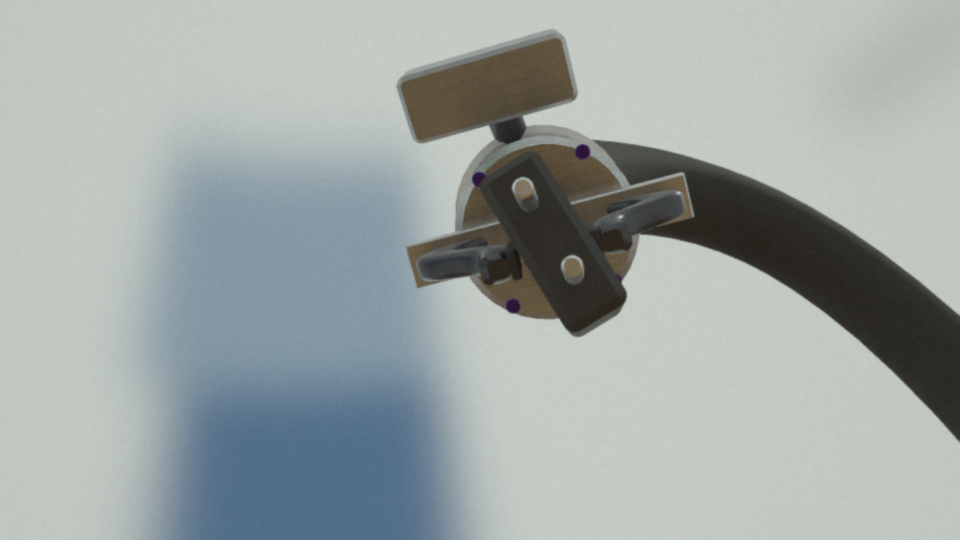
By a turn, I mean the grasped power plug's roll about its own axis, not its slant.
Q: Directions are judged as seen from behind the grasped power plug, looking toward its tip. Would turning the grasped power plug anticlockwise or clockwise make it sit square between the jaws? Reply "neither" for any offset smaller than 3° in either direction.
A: anticlockwise
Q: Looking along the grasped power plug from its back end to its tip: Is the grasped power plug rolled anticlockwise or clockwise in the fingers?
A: clockwise
